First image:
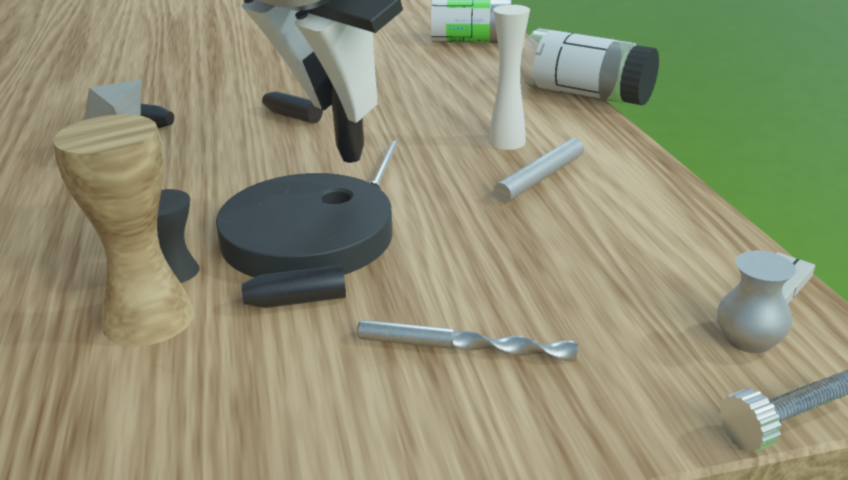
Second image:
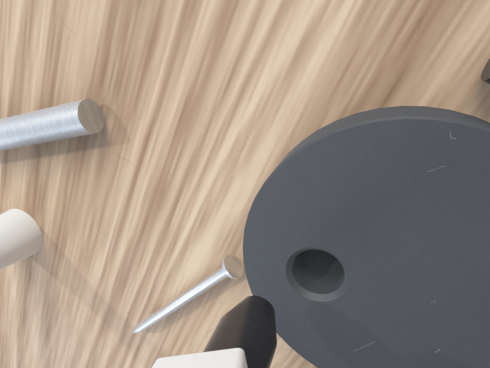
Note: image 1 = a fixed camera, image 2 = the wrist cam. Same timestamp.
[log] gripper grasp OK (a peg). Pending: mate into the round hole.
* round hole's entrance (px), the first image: (335,195)
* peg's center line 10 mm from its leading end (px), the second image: (244,340)
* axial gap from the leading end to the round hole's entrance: 14.9 mm

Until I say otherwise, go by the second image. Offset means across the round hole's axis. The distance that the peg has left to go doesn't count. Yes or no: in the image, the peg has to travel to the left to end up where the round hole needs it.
No

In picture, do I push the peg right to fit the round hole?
Yes

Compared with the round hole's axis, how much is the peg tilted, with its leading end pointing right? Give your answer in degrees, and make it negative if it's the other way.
-1
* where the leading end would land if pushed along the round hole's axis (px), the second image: (273,274)
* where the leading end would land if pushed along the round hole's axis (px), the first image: (353,186)
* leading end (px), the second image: (258,309)

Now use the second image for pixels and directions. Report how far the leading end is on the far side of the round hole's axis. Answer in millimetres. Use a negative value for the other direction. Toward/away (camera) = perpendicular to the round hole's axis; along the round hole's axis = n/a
5.3

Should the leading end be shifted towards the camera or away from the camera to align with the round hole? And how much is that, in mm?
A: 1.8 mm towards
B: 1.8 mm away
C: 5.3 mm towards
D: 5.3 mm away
C
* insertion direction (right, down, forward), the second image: [0.33, -0.36, 0.87]
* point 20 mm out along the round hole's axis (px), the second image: (302,327)
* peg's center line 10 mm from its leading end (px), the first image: (349,140)
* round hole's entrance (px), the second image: (316,275)
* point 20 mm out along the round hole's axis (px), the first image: (332,158)
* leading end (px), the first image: (351,159)

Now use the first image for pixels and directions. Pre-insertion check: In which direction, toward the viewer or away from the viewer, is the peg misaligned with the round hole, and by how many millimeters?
Away from the viewer, 8.3 mm
